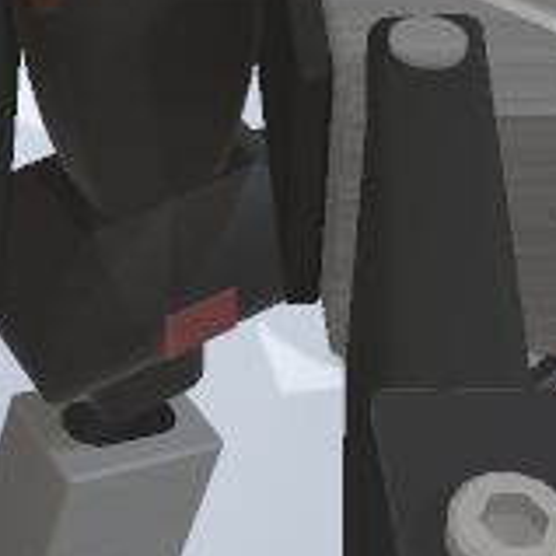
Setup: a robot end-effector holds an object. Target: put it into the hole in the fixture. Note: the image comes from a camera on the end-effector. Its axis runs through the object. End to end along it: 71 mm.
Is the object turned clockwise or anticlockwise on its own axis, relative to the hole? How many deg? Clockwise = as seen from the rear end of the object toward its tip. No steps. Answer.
0°

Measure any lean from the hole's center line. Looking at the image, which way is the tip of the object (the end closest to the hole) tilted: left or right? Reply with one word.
right

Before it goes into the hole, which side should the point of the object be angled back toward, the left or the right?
It should be angled back toward the left.

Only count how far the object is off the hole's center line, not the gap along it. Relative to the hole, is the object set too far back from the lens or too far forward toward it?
Too far forward toward the lens, 3.5 mm.

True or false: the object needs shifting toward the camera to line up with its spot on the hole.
False

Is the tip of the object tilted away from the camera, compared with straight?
Yes

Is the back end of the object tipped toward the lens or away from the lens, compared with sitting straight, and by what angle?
Toward the lens, 13°

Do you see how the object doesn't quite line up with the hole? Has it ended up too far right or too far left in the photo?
It's ended up too far right.

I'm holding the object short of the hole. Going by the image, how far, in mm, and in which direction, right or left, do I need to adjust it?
1.5 mm, left
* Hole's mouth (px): [119, 417]
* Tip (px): [146, 384]
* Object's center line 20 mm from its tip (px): [142, 231]
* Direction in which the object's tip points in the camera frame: [0.03, 0.81, 0.58]
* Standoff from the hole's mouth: 7.6 mm
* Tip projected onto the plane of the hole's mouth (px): [125, 444]
